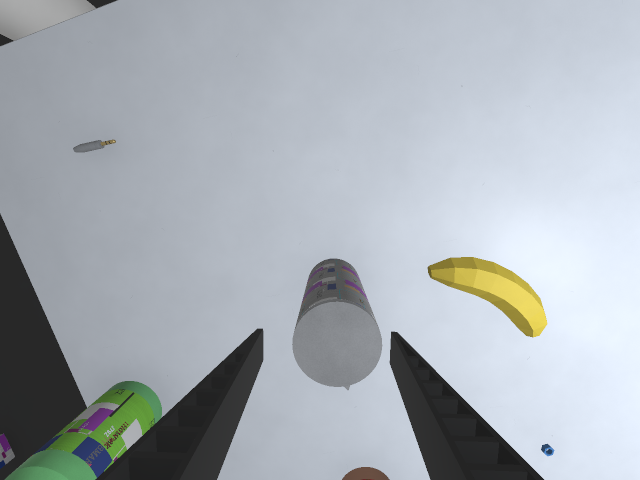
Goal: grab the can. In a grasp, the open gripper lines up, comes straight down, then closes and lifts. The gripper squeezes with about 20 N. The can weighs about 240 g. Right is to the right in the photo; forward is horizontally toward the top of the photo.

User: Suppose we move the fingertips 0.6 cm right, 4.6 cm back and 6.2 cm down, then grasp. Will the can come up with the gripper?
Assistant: No.

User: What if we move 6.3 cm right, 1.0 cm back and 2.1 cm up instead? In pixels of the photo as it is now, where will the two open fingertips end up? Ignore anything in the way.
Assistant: (393, 389) and (541, 393)

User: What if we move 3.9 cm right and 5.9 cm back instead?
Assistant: (339, 449) and (461, 453)

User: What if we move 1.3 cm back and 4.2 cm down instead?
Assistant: (277, 333) and (377, 336)

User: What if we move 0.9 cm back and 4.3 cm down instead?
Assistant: (277, 326) and (376, 328)

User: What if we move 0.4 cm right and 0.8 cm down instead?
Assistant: (274, 337) and (395, 340)

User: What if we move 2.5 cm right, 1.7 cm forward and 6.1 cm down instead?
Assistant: (315, 281) and (409, 283)

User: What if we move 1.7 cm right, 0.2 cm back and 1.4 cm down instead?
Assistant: (298, 336) and (415, 339)

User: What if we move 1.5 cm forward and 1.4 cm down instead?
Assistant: (267, 307) and (386, 310)
